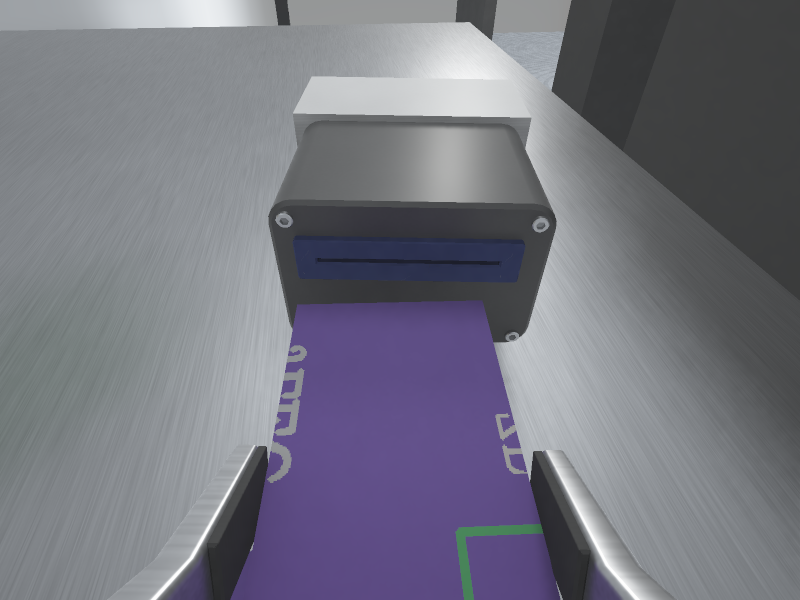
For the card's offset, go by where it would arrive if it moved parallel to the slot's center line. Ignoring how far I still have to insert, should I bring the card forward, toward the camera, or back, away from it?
I should bring it forward.
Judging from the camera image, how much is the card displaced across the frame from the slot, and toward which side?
5.0 mm toward the left
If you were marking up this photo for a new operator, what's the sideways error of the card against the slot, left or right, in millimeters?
Left, 5.0 mm
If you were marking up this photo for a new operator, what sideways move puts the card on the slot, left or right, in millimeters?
Right, 5.0 mm
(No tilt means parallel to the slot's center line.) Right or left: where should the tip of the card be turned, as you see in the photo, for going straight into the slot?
right
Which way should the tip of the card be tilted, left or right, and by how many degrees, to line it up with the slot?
Right, 3.2 degrees
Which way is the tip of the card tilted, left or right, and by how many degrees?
Left, 3.2 degrees
